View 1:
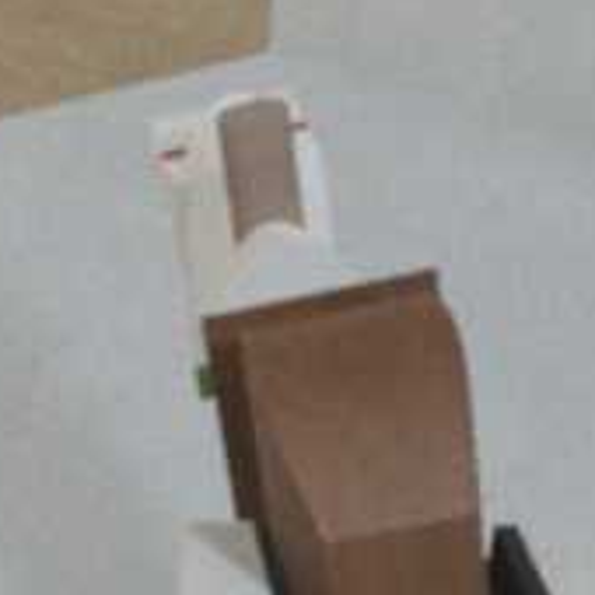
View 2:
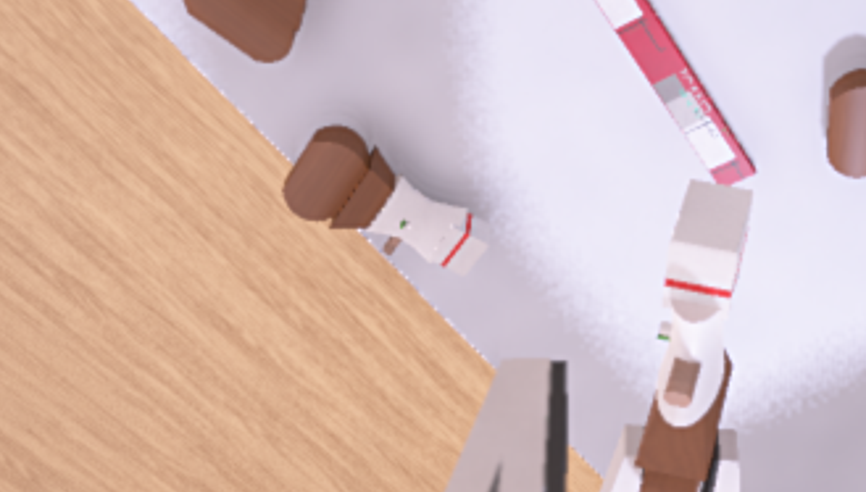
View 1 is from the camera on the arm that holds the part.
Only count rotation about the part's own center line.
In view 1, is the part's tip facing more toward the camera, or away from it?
away
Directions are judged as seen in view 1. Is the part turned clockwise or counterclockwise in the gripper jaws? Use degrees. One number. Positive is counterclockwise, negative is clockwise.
+13
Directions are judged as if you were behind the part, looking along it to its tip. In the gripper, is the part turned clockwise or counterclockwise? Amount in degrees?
counterclockwise, 13°
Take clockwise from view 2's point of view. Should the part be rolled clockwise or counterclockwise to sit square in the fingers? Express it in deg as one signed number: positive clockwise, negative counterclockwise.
-13
